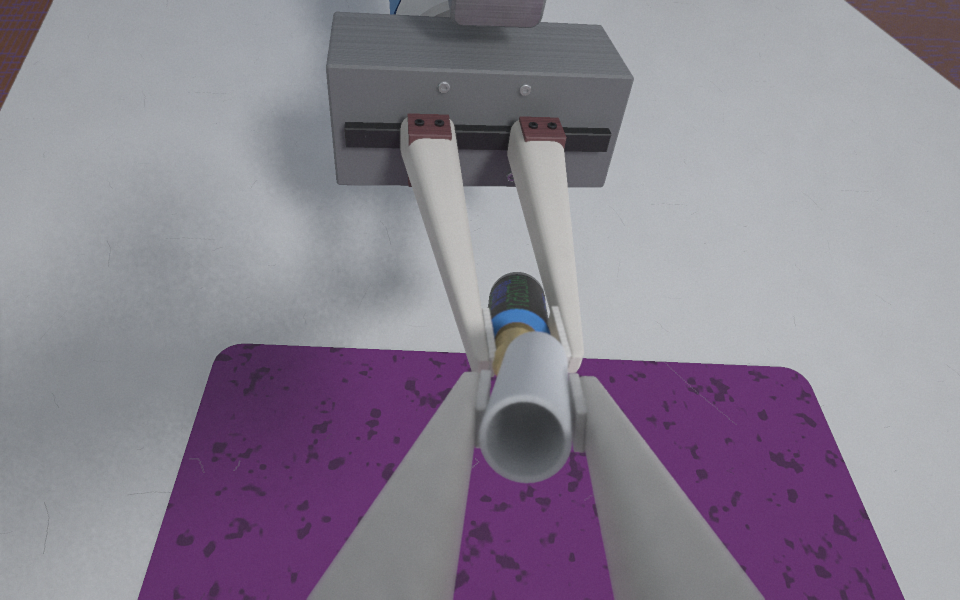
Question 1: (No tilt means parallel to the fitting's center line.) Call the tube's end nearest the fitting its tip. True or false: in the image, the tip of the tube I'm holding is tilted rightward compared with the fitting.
True

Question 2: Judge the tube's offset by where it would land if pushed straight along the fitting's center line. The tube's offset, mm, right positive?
5.3 mm

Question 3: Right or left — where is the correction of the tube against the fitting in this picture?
Left

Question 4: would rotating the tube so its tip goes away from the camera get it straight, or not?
no

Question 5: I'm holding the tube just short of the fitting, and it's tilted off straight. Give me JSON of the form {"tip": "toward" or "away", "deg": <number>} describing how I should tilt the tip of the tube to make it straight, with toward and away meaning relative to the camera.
{"tip": "toward", "deg": 5}

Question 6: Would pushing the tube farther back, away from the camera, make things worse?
No

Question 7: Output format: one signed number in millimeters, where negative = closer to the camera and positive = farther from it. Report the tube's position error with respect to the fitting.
-3.0
